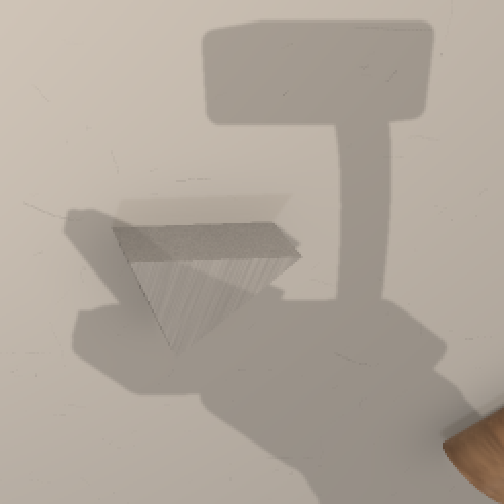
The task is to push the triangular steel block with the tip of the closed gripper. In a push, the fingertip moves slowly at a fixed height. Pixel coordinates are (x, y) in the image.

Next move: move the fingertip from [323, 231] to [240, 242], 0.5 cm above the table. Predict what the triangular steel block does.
It slides, and turns counterclockwise by about 20° (seen from above).
